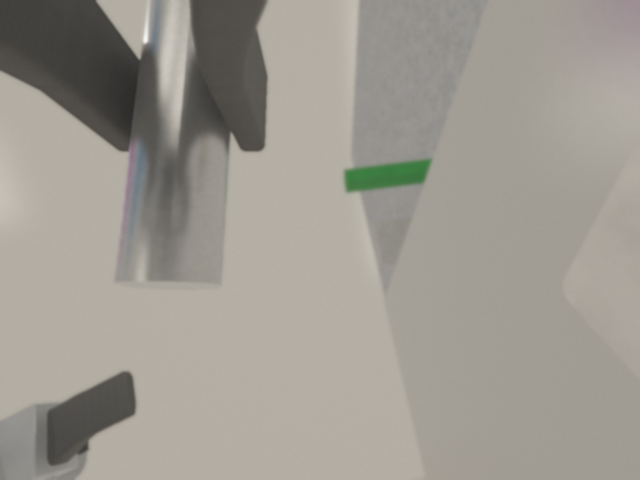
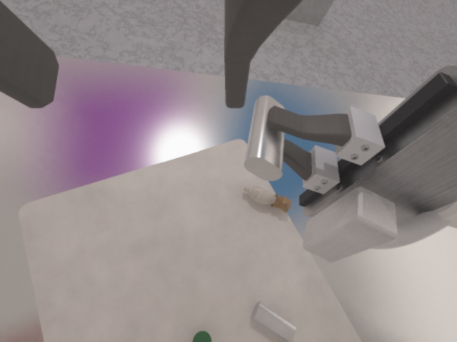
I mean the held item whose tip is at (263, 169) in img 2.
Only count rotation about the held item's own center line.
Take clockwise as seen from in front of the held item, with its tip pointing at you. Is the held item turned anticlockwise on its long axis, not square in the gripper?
no
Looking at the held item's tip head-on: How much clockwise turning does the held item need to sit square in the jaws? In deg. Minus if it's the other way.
-19
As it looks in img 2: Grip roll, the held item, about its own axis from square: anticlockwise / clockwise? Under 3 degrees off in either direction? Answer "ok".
clockwise
